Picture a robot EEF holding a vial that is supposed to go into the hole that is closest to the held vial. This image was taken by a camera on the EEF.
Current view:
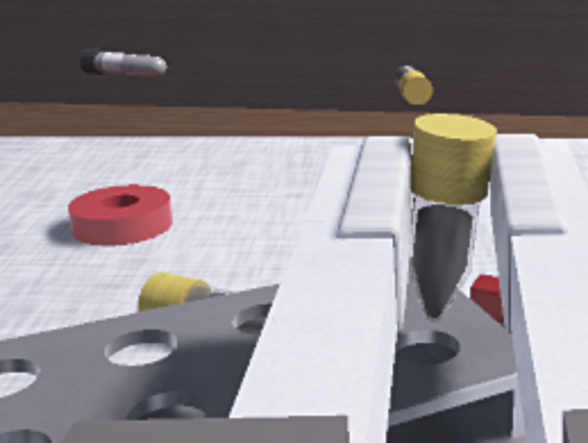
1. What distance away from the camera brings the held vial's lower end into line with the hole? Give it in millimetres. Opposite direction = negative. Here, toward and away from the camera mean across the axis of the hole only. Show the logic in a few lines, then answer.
Leading end at (432, 318), hole at (426, 346)
Gap along the axis ≈ 4.4 mm
Pushed straight in, it lands at (432, 338)
Its miss has a component of 8.6 px farther from the camera
Scale that way ≈ 2.67 px/mm
Offset = 8.6 / 2.67 = 3.2 mm
=> -3.2
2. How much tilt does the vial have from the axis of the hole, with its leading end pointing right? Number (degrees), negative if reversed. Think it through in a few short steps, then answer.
Leading end at (432, 318)
30 mm back along its center line: (450, 172)
If it were straight, that would be at (434, 171)
The difference has a component of 15.8 px right
At about 5.52 px/mm, that's 15.8 / 5.52 = 2.9 mm
Its top leans asin(2.9 / 30) = 6° that way, so its leading end points left
=> -6
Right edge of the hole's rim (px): (460, 346)
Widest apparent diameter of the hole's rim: 68 px
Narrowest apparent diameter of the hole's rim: 35 px
